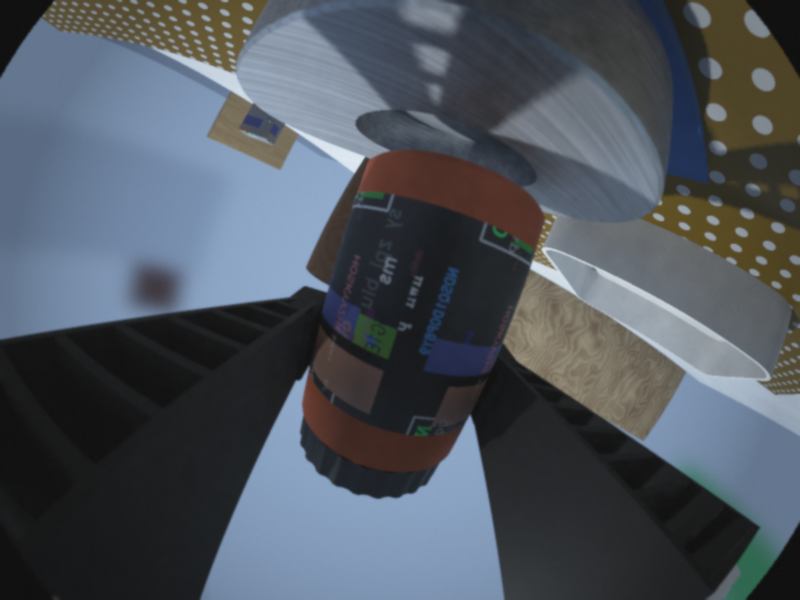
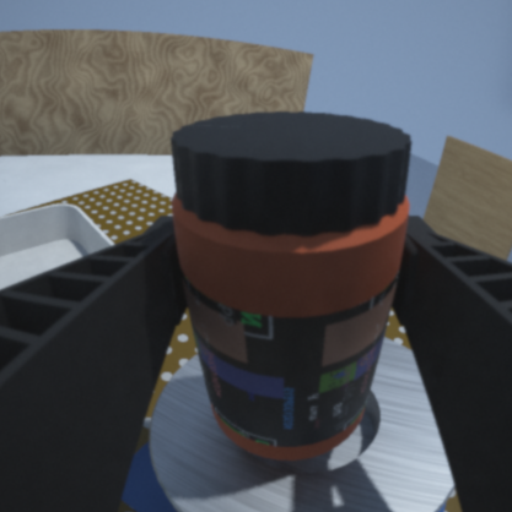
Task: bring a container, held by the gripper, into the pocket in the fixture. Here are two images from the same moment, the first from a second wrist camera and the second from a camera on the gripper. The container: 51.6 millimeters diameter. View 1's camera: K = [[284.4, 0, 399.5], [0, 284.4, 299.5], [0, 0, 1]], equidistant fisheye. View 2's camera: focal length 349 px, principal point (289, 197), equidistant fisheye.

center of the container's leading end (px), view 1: (457, 187)
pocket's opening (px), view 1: (445, 152)
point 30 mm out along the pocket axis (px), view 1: (413, 250)
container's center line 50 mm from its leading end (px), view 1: (403, 351)
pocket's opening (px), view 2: (306, 410)
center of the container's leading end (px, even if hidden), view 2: (288, 396)
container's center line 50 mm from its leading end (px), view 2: (289, 280)
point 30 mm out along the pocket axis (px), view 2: (309, 351)
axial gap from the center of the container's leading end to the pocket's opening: 8.8 mm
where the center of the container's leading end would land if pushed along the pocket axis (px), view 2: (288, 411)
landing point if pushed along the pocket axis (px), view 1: (466, 159)
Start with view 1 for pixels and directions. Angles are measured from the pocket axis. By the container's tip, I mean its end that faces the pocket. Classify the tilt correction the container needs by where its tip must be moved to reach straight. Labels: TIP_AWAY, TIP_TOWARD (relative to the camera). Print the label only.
TIP_TOWARD
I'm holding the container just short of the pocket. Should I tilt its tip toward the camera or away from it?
Toward the camera.
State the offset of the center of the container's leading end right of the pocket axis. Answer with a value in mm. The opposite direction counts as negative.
6.4
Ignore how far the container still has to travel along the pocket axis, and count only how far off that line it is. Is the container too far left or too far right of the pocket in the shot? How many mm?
Right, 6.4 mm
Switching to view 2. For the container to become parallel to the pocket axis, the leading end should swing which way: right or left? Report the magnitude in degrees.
right, 1°
